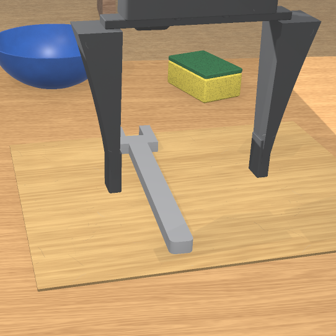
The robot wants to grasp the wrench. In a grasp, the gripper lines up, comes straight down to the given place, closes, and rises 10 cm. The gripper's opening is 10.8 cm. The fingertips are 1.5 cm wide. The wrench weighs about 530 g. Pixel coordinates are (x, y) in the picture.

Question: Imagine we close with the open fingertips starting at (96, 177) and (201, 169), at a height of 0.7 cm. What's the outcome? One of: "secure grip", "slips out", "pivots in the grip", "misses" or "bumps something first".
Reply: secure grip
